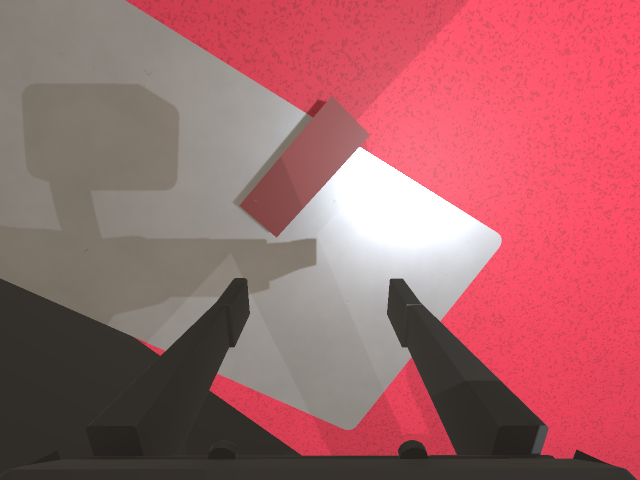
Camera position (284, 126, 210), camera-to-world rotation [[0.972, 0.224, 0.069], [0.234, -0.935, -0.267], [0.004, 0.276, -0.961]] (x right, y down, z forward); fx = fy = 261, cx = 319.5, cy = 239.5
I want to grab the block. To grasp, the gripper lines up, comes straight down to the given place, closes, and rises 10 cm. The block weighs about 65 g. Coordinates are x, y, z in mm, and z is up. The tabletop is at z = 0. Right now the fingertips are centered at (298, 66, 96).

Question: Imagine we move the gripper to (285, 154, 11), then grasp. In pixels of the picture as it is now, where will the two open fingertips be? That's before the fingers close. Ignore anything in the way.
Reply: (281, 125) and (377, 126)

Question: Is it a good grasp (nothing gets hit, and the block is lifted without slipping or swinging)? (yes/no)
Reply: yes

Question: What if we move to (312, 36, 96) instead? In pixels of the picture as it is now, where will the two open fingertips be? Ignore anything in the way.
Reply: (265, 352) and (395, 352)

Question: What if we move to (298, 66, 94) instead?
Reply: (249, 295) and (387, 295)

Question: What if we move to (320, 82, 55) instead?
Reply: (304, 250) and (412, 250)

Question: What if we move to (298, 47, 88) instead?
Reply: (246, 321) and (373, 322)
